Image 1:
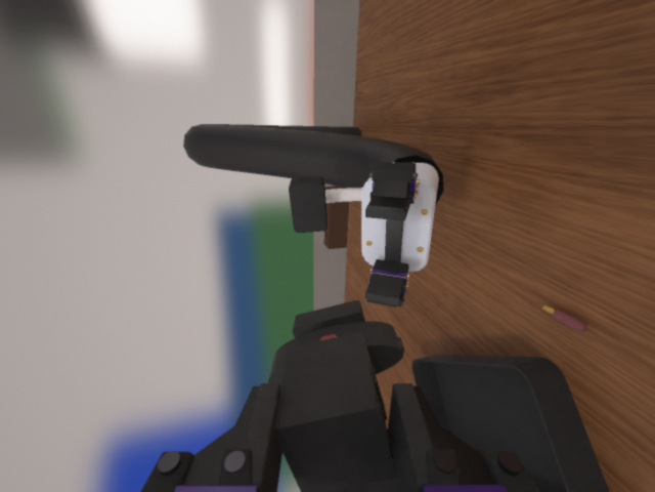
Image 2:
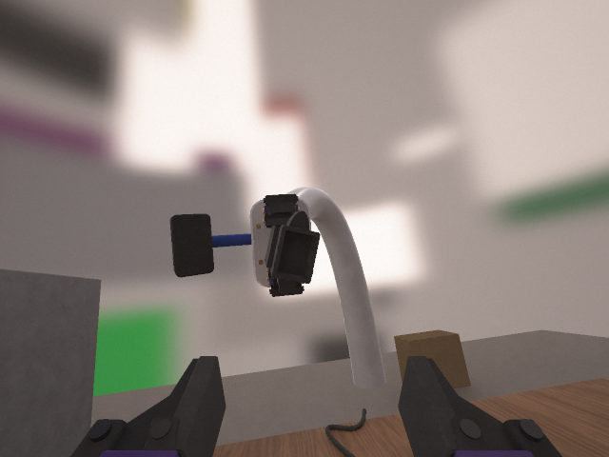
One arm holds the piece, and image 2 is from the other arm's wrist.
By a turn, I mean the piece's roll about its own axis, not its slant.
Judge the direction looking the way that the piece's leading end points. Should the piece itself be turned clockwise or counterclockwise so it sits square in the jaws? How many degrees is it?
16 deg clockwise

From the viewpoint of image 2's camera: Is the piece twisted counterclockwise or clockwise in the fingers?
clockwise

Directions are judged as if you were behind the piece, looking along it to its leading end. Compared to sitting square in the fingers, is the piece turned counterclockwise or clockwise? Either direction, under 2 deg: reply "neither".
counterclockwise

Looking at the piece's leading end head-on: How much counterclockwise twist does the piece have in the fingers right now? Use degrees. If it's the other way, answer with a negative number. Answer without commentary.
-16
